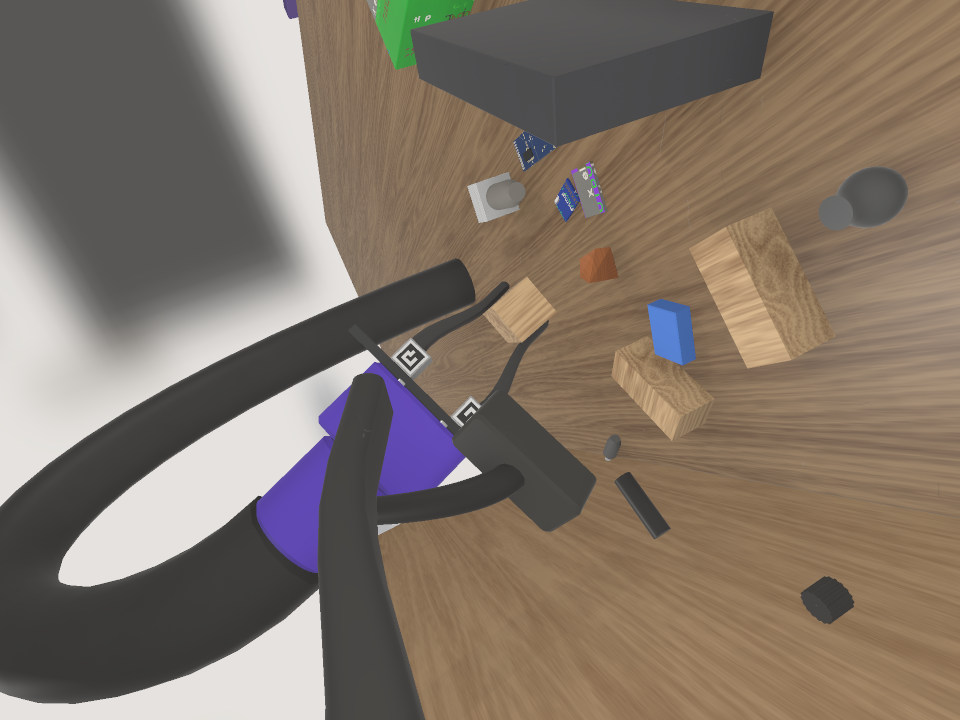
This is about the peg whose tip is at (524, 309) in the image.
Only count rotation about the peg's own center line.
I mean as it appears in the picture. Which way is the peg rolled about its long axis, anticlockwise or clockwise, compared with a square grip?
clockwise

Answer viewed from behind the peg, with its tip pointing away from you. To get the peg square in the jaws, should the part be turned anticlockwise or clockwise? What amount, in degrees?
5 degrees clockwise

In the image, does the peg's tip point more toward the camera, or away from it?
toward

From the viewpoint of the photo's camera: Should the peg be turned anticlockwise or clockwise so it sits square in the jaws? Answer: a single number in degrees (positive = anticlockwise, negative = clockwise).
5
